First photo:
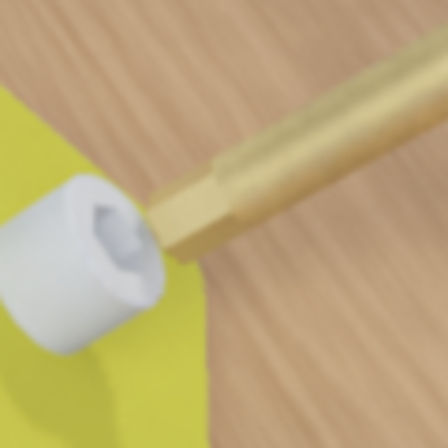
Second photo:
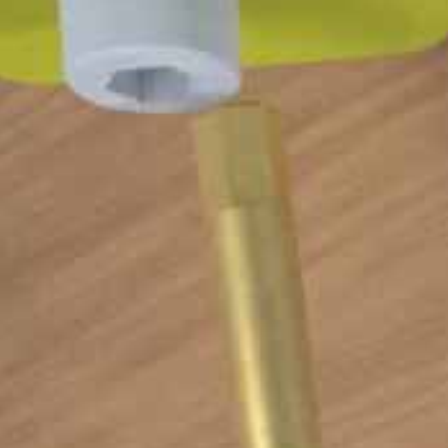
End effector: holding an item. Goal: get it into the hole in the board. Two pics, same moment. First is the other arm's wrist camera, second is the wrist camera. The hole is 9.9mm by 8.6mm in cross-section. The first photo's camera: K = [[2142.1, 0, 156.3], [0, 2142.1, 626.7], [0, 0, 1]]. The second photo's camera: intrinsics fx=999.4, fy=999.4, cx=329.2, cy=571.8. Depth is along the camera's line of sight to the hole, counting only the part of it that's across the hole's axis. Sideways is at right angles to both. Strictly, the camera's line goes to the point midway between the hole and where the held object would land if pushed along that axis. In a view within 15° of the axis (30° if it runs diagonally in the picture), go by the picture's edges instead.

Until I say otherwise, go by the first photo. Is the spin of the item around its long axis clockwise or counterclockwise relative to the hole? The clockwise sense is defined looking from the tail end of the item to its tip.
clockwise
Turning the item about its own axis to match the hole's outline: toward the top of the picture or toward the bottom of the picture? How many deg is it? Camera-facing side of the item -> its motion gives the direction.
down, 17 degrees
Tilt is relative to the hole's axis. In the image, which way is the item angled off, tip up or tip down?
Tip up
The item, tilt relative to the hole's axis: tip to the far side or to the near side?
near side
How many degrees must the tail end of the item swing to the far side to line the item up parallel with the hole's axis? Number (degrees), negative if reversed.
-7
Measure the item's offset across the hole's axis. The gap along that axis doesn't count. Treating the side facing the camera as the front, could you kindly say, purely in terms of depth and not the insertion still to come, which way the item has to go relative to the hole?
Toward the front
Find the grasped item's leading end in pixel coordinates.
[163, 232]
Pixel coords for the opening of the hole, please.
[118, 239]
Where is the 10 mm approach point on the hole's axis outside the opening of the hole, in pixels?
[185, 196]
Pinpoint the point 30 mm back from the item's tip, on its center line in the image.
[384, 106]
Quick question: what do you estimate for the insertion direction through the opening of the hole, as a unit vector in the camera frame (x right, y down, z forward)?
[-0.76, 0.38, 0.53]
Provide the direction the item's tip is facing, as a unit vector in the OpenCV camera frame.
[-0.82, 0.39, 0.42]
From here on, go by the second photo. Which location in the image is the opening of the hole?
[154, 84]
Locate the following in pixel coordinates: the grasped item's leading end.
[235, 111]
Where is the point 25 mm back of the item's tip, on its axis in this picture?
[268, 357]
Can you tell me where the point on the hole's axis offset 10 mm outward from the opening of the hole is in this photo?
[161, 192]
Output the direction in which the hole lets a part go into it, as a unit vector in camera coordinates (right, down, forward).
[-0.04, -0.99, -0.12]
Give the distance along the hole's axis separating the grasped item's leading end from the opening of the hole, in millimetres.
0.6 mm
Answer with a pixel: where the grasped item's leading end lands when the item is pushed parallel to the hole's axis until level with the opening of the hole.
[235, 104]
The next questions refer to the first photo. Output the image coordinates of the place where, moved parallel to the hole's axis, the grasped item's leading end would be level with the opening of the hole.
[159, 235]
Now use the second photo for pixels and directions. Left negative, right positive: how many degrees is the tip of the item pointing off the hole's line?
-5°
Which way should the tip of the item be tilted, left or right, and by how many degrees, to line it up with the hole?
Right, 5 degrees
